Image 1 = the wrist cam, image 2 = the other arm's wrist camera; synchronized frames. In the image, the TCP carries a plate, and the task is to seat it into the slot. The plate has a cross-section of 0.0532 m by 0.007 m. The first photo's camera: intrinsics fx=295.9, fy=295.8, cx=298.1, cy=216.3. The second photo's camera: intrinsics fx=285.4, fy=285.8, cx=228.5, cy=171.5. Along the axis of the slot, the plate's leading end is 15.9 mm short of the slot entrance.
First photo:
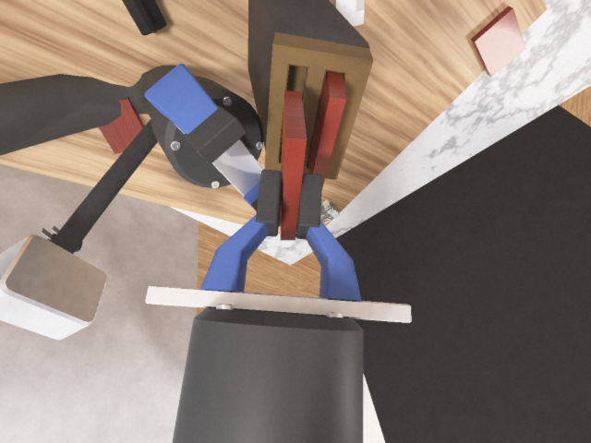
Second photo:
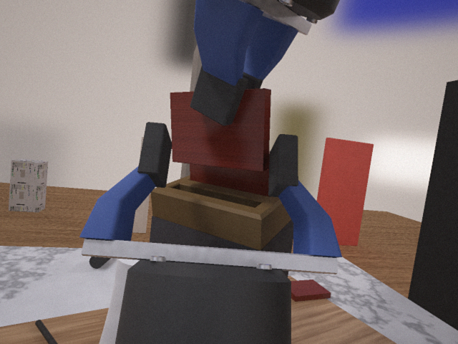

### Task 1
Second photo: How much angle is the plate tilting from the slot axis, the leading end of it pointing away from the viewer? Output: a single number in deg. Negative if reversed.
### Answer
-5
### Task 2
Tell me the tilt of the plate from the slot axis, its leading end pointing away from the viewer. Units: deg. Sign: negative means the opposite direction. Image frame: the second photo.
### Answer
-5
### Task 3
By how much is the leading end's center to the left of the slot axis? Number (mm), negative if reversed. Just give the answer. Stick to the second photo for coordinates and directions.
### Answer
-2.7
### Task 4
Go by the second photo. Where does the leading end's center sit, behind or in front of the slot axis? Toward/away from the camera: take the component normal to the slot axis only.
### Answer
in front
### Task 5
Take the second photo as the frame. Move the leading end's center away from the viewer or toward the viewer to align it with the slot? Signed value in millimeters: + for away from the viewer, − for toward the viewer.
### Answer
1.9
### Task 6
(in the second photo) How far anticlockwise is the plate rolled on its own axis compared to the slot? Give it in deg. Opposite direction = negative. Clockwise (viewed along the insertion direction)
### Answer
3
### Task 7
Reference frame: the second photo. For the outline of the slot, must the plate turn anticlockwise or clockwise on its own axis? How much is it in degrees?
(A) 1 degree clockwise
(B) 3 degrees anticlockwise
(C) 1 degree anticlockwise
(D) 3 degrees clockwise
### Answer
D
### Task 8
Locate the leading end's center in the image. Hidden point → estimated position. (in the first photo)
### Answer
(289, 146)
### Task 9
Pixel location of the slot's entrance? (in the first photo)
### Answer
(291, 122)
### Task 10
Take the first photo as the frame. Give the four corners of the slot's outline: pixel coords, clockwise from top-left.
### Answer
(289, 65), (308, 68), (292, 165), (278, 164)
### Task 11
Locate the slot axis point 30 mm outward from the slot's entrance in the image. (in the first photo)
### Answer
(288, 158)
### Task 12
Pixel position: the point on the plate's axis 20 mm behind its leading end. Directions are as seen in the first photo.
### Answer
(290, 172)
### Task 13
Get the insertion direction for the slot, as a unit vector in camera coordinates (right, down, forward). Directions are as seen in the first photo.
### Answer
[0.03, -0.74, 0.67]
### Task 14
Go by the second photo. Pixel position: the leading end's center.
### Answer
(217, 165)
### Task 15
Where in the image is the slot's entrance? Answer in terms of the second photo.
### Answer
(212, 193)
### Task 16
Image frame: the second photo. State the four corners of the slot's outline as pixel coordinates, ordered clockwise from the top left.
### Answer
(169, 186), (179, 183), (262, 201), (254, 207)
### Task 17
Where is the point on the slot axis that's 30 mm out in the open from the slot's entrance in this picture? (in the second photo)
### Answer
(211, 137)
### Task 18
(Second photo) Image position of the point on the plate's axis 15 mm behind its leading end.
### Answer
(217, 135)
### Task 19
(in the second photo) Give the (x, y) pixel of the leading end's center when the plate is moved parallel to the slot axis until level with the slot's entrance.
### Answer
(217, 194)
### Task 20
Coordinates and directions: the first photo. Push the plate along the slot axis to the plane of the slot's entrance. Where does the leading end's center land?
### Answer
(290, 128)
